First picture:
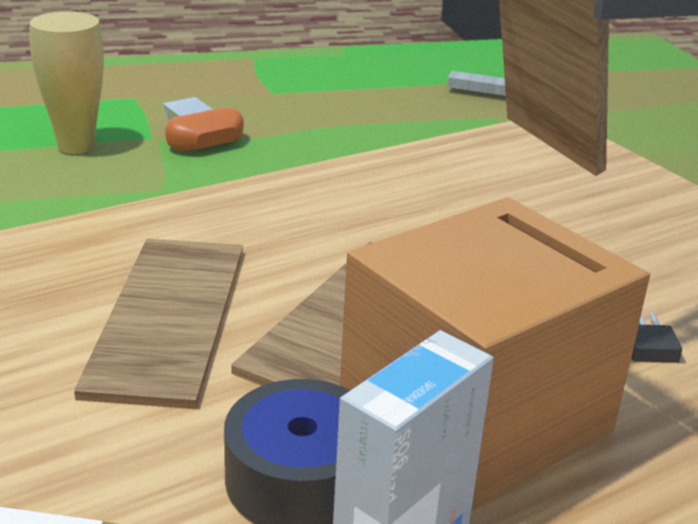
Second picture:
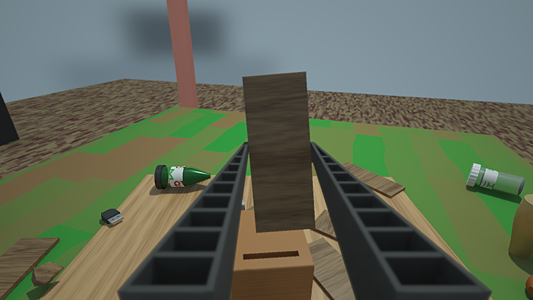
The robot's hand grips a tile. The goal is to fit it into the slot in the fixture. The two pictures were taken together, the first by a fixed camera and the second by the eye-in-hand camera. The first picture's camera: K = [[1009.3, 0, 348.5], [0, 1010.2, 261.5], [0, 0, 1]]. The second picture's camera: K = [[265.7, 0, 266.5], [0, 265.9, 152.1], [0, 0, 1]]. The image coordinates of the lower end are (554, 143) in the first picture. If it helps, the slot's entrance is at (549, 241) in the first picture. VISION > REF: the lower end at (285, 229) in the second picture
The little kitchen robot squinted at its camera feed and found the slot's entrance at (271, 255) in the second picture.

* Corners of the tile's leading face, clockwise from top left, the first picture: (507, 118), (517, 113), (606, 170), (595, 177)
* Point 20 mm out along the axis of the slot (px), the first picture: (559, 181)
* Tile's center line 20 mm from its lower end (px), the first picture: (553, 87)
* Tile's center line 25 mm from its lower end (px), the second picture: (282, 192)
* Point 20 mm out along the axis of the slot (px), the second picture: (271, 233)
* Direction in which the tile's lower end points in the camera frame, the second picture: [0.08, 0.99, 0.12]
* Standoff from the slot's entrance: 27.2 mm
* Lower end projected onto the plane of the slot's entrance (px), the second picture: (284, 260)
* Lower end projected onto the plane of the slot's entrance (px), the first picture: (541, 225)
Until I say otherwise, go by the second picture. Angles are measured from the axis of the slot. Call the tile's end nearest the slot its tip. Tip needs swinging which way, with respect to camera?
Away from the camera.
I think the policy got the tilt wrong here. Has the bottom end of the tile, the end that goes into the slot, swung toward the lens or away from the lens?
toward
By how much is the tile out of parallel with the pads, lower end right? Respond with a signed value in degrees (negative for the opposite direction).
5
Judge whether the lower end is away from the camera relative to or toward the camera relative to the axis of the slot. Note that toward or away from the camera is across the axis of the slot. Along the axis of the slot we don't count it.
Toward
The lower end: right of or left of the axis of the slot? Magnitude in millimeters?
Right, 9.4 mm
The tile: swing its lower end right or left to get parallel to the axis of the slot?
Left
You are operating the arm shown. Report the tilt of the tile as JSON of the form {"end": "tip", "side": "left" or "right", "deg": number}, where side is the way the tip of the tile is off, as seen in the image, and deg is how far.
{"end": "tip", "side": "right", "deg": 6}
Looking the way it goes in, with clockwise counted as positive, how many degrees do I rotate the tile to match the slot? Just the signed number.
-5
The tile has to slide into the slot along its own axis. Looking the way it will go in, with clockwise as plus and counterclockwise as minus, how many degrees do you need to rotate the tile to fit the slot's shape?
-5°
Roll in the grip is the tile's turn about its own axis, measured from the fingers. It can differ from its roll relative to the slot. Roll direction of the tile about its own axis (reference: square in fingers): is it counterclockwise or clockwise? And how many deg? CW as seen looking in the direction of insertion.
Clockwise, 1°
